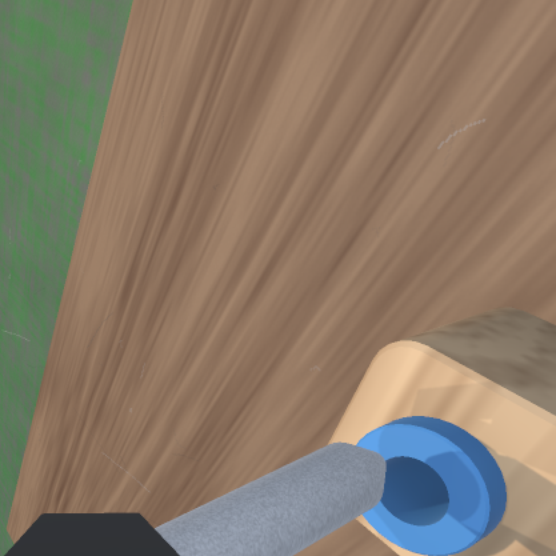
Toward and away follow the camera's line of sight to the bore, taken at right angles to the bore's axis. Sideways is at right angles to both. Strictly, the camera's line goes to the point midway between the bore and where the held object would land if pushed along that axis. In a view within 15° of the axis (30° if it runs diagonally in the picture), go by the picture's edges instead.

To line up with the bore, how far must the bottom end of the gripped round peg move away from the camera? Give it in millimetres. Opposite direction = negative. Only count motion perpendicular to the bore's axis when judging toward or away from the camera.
5
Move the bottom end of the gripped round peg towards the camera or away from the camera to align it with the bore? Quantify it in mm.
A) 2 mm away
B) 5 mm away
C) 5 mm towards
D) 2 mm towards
B
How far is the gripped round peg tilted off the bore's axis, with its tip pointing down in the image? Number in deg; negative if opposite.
-1
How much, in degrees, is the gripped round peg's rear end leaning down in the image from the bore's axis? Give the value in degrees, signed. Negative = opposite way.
1
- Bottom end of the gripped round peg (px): (373, 463)
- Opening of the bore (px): (409, 491)
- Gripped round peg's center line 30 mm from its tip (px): (243, 533)
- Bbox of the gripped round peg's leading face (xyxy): [361, 450, 386, 474]
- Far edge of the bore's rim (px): (382, 504)
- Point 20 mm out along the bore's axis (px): (335, 532)
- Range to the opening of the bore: 11.1 cm
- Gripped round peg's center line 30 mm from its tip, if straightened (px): (240, 528)
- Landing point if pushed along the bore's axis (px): (407, 446)
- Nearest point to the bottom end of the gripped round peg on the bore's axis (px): (377, 509)
